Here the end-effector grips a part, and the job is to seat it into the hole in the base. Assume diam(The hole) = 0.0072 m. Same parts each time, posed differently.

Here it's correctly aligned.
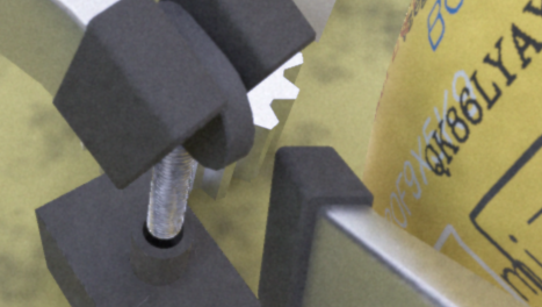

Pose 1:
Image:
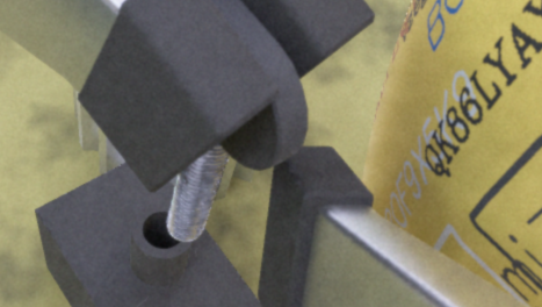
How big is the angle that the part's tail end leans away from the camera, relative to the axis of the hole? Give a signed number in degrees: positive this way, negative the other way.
0
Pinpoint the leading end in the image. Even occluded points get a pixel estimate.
(185,225)
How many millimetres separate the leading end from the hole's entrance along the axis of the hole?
8.8 mm

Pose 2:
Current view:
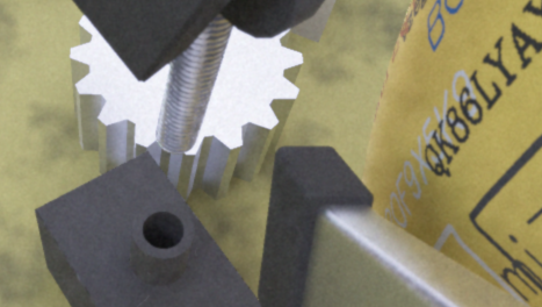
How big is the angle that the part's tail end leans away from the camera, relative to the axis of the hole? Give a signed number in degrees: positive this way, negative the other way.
-3
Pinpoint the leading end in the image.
(176,136)
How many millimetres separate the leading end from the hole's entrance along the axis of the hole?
24.2 mm

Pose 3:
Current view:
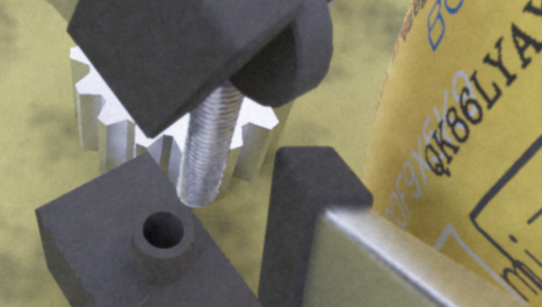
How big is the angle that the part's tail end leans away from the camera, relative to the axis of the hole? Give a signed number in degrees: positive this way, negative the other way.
0
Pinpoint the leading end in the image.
(196,190)
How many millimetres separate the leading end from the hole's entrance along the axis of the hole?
19.0 mm

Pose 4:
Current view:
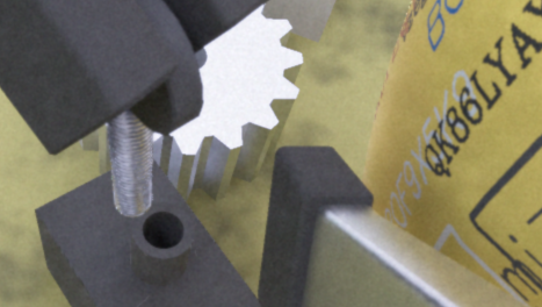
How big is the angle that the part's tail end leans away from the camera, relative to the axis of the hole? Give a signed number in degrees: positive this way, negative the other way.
-2
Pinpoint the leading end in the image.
(133,200)
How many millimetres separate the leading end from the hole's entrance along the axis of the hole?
12.1 mm

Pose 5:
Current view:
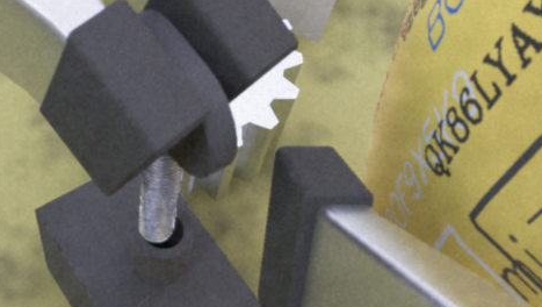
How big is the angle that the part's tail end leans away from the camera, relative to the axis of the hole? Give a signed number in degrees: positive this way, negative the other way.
-1
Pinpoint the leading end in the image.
(156,227)
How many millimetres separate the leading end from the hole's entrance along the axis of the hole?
1.7 mm

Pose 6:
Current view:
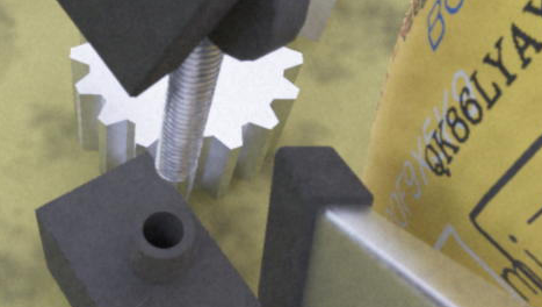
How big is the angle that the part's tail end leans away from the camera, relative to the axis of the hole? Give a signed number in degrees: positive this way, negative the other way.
1
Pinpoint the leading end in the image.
(175,165)
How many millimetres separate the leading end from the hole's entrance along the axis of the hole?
20.8 mm
